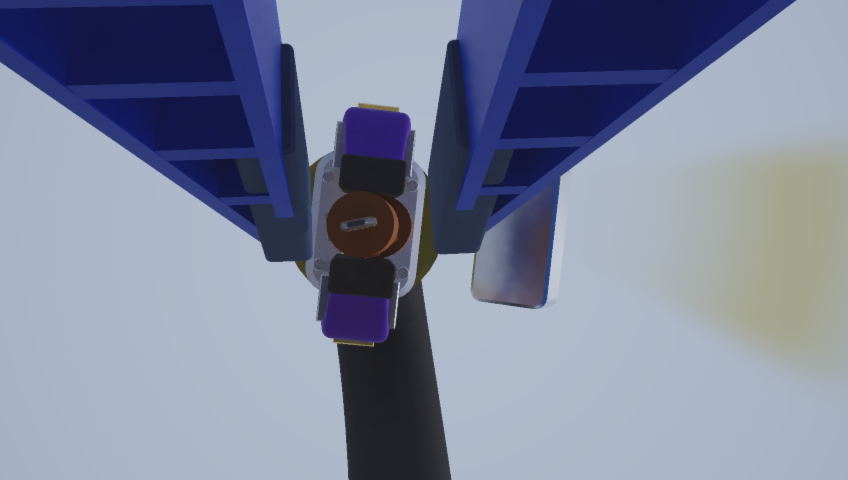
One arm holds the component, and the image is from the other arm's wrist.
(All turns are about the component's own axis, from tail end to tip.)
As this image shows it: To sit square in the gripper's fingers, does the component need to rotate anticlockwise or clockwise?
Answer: clockwise

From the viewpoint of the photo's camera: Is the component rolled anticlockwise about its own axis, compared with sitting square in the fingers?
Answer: yes

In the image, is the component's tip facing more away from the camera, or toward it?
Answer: toward
